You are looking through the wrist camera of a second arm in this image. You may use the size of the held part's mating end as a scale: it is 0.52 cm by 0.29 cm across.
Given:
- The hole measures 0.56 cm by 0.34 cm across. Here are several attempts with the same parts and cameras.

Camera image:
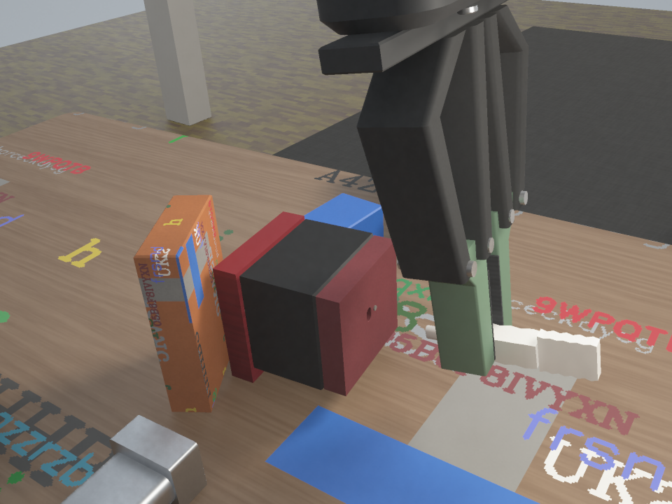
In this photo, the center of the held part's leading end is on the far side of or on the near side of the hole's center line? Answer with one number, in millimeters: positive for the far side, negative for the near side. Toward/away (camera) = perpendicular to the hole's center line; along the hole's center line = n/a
2
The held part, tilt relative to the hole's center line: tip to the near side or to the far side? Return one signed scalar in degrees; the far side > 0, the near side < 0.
7
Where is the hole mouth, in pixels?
(369, 314)
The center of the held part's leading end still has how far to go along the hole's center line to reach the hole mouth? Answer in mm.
22 mm

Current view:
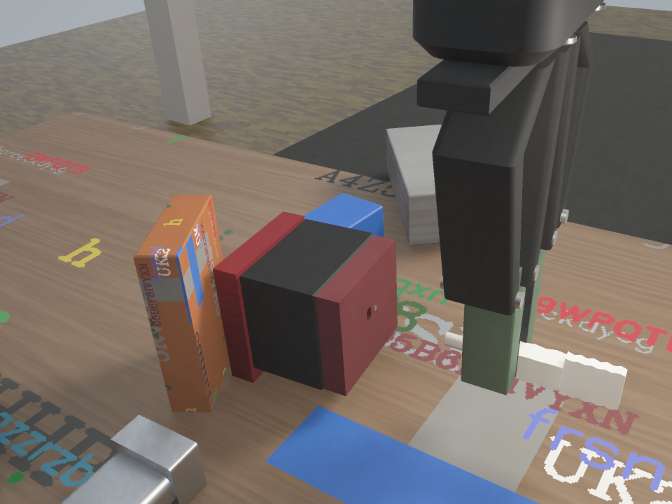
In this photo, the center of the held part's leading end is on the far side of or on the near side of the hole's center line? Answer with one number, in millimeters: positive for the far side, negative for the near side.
0
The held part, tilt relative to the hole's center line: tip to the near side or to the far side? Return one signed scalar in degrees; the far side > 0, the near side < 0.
-1
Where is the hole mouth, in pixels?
(369, 314)
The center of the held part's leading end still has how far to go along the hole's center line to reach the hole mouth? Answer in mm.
30 mm

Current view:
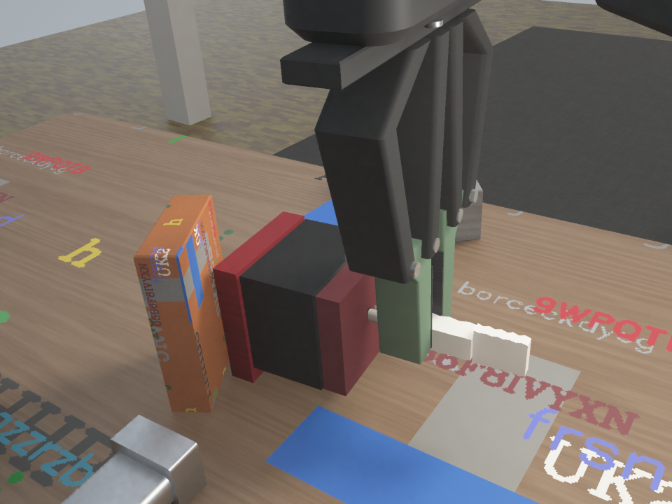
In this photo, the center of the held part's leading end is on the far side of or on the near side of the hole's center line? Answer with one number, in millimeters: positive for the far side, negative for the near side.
0
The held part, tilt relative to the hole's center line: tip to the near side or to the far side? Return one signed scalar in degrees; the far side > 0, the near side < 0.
0
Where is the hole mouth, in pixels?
(369, 314)
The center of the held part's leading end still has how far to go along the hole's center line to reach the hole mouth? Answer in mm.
0 mm

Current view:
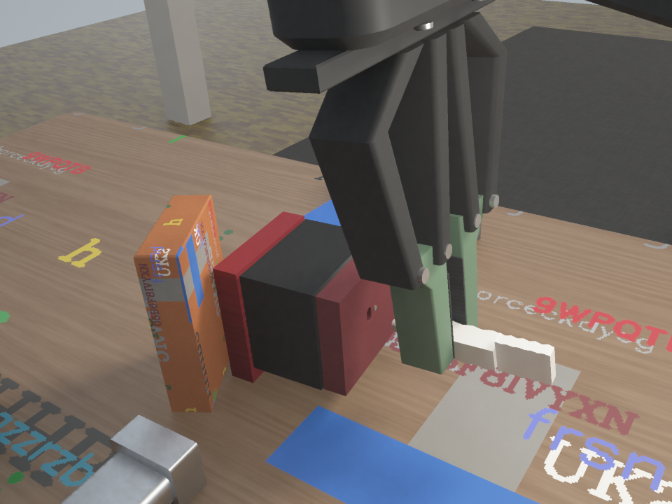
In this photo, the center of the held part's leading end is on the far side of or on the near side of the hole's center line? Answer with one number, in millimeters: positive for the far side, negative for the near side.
3
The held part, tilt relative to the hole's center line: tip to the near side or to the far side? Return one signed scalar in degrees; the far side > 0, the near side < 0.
7
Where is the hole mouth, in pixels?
(369, 314)
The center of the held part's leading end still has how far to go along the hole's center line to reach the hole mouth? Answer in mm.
9 mm

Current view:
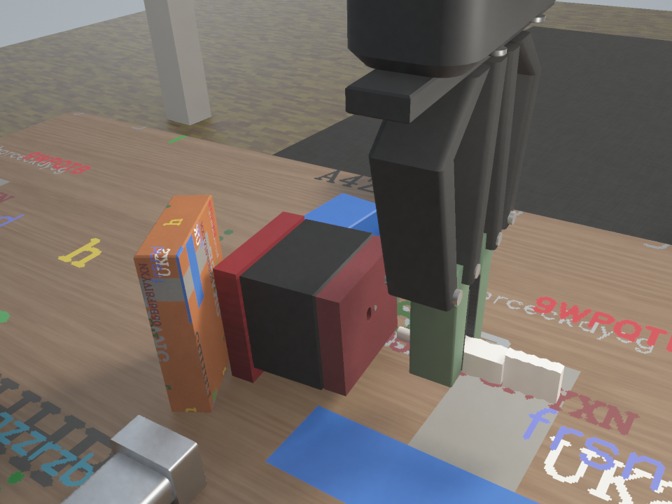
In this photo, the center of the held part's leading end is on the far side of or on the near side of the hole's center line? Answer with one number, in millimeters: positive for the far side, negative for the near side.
3
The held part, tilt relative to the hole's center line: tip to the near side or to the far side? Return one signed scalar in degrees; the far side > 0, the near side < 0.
1
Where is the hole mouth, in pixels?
(369, 314)
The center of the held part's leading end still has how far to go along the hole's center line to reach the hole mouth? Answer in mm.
12 mm

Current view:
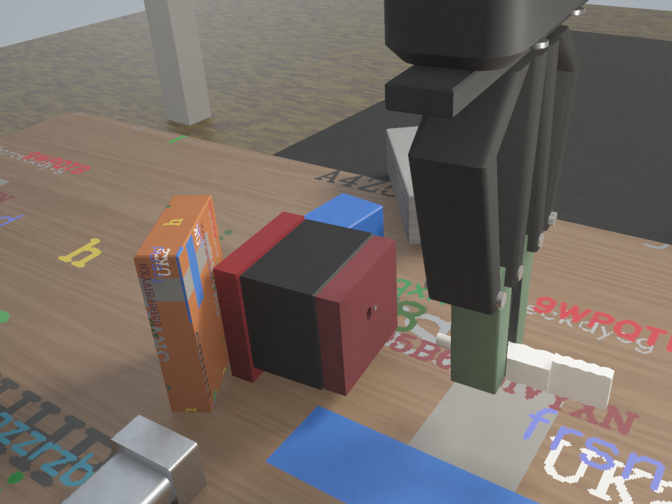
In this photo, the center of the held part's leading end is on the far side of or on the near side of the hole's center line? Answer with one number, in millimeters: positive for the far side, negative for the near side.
2
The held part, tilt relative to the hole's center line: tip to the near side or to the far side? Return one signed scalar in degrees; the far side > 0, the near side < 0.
1
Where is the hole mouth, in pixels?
(369, 314)
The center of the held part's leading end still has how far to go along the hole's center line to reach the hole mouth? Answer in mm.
26 mm

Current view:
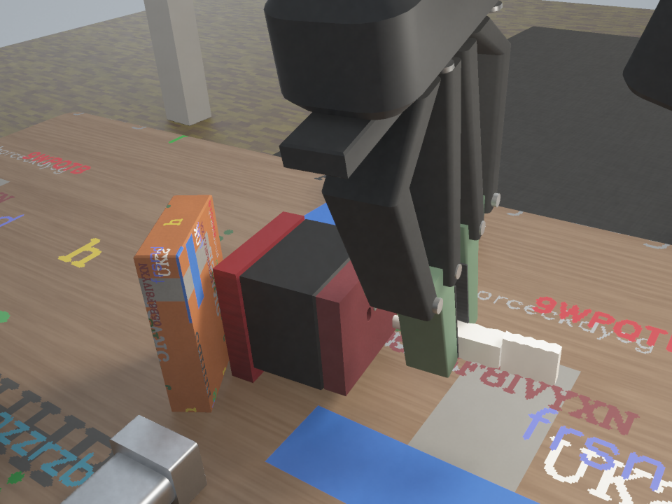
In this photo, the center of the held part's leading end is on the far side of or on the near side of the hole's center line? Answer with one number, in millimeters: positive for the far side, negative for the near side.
0
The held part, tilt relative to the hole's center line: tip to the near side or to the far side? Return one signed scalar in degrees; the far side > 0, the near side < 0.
0
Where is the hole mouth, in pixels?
(369, 314)
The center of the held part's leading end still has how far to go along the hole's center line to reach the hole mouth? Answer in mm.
10 mm

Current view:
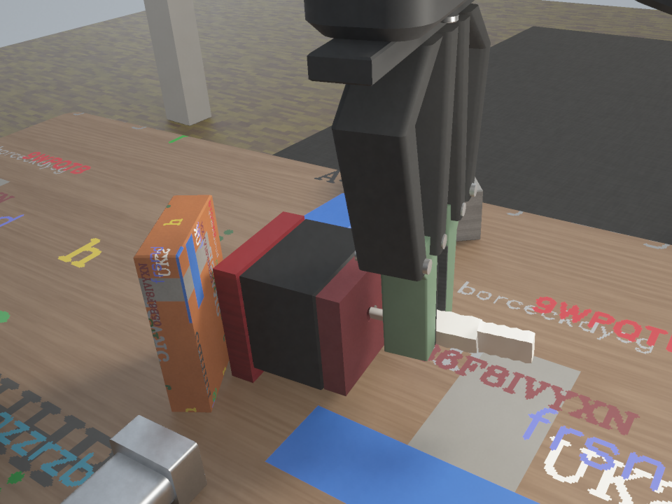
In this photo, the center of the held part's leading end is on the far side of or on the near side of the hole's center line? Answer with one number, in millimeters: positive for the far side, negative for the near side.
-1
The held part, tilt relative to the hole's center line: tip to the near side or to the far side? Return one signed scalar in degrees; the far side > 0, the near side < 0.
-4
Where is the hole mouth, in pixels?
(369, 314)
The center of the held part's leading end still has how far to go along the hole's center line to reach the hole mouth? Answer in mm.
1 mm
